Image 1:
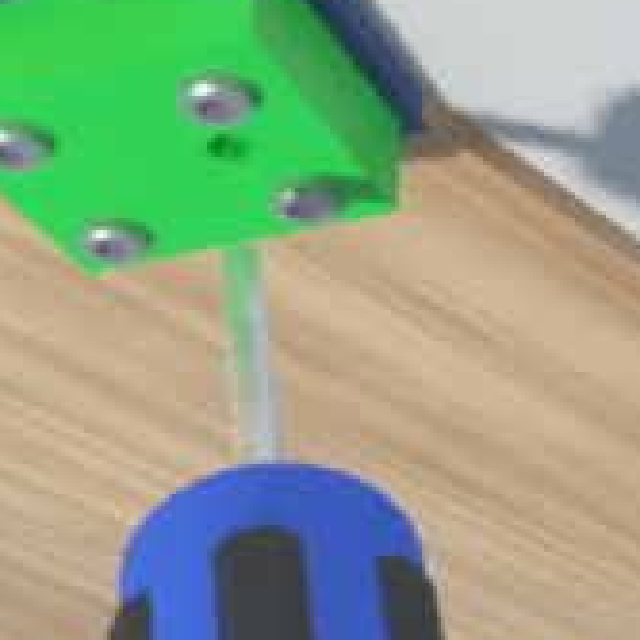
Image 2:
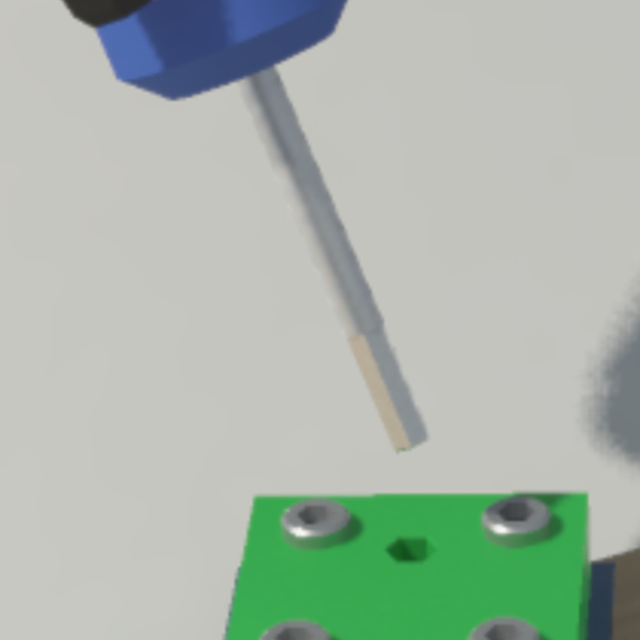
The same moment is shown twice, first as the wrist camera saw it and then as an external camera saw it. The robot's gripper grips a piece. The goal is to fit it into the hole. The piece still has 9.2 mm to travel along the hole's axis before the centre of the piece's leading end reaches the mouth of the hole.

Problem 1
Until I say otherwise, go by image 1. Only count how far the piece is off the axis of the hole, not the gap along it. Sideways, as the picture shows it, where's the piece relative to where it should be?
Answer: Too far right
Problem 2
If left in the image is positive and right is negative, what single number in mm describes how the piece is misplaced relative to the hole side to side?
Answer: -0.9 mm
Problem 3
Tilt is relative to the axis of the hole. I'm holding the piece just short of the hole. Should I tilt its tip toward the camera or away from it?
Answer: Toward the camera.
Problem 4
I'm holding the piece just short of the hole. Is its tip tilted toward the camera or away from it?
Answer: Away from the camera.
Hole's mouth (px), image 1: (231, 148)
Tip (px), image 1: (239, 257)
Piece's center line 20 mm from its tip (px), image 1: (256, 426)
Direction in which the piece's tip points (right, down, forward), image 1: [-0.08, -0.72, 0.69]
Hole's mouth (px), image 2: (411, 548)
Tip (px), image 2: (413, 444)
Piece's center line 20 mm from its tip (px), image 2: (315, 213)
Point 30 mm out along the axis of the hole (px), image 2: (396, 218)
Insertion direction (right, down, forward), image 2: [-0.03, 0.90, 0.43]
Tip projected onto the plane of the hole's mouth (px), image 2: (417, 542)
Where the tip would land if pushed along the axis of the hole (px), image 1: (243, 149)
